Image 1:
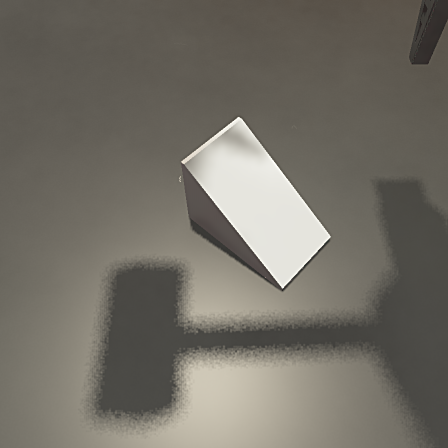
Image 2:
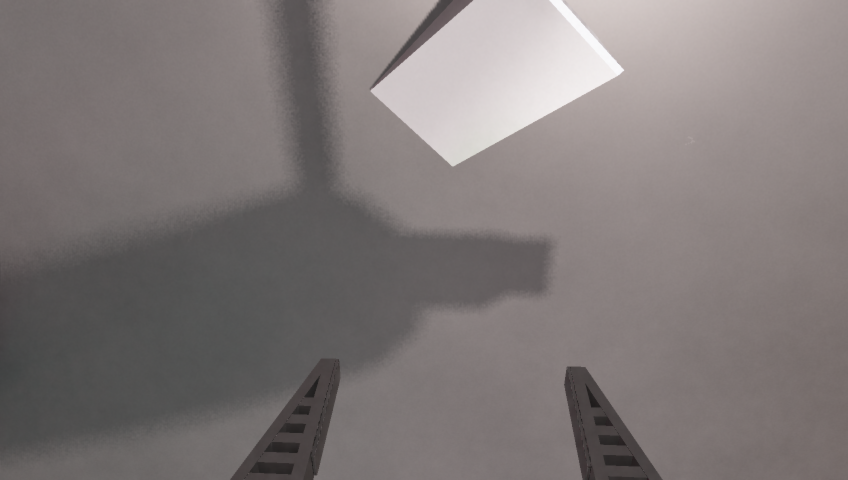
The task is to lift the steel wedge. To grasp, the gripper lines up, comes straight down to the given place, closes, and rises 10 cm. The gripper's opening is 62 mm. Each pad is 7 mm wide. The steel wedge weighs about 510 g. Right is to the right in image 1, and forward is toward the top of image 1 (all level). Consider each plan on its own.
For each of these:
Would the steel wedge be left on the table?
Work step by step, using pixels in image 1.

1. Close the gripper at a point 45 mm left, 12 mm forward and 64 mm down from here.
Open fingertips: [289, 151] and [302, 249]
Their height above the table: 20 mm
Way in: clear.
The fingers overlap it by 4 mm from their tips.
They meet a corner or a slope.
That's too steep for friction to hold.
Answer: Yes

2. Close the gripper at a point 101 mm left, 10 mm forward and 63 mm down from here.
Open fingertips: [187, 153] and [182, 252]
Their height above the table: 21 mm
Way in: clear.
The fingers overlap it by 25 mm from their tips.
They meet a corner or a slope.
That's too steep for friction to hold.
Answer: Yes
